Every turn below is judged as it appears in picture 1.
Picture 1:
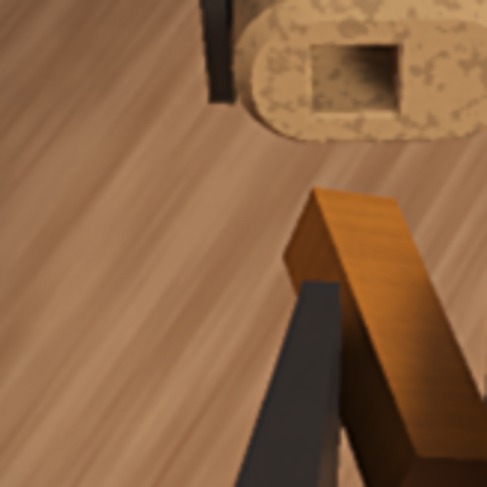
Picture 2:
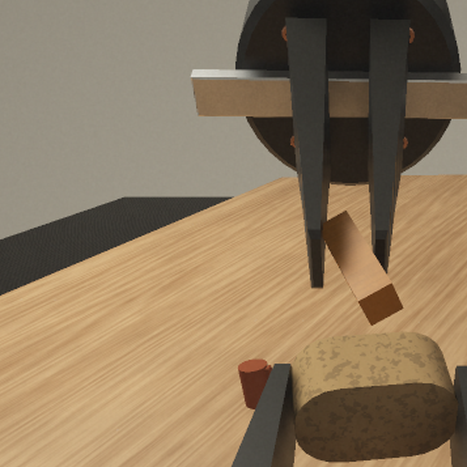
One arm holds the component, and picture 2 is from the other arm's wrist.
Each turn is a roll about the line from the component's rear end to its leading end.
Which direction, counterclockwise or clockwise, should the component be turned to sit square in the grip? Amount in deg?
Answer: Counterclockwise, 22°
